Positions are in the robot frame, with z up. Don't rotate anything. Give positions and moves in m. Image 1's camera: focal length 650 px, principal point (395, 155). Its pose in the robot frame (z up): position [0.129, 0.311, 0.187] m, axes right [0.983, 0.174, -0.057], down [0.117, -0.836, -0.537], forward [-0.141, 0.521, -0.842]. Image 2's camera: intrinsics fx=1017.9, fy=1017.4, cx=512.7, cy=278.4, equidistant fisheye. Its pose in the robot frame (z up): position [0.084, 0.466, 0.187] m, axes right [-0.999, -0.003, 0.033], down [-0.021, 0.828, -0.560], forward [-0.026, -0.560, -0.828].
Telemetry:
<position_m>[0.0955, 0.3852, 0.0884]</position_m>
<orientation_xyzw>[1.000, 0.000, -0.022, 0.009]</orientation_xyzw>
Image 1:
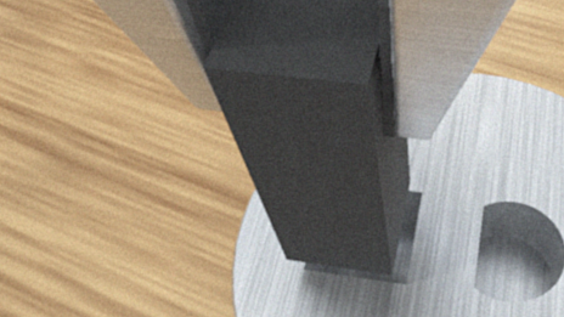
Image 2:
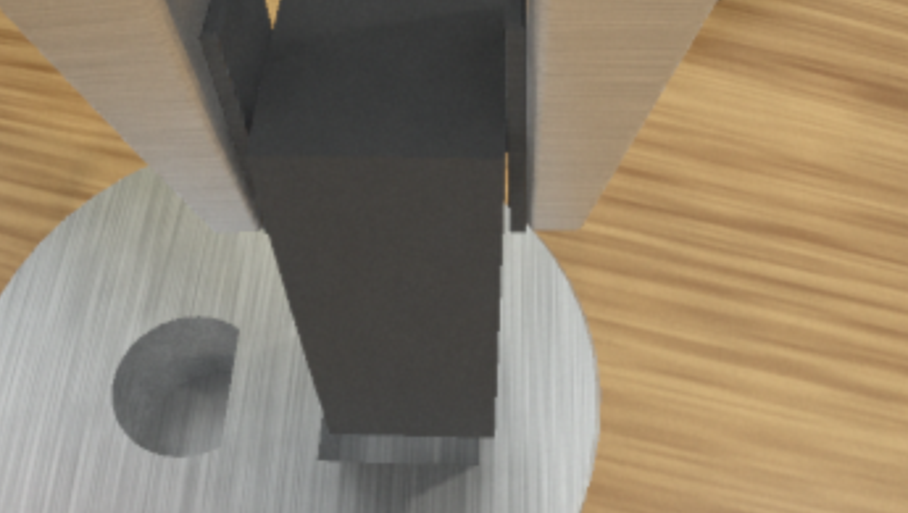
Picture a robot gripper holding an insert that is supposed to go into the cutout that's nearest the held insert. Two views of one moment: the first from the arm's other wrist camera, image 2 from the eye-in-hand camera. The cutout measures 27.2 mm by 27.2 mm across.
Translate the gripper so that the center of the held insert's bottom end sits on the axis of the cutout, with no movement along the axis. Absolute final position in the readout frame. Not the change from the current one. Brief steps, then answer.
Now at [0.0955, 0.3852, 0.0884]
Move by [0.0027, 0.0015, 0.0000]
x: 0.0955 + 0.0027 = 0.0982
y: 0.3852 + 0.0015 = 0.3867
z: 0.0884 + 0.0000 = 0.0884
Final answer: [0.0982, 0.3867, 0.0884]
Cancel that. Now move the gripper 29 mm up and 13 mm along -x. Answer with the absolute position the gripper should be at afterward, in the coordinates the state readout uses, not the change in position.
[0.0825, 0.3852, 0.1174]
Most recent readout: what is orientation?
[1.000, 0.000, -0.022, 0.009]
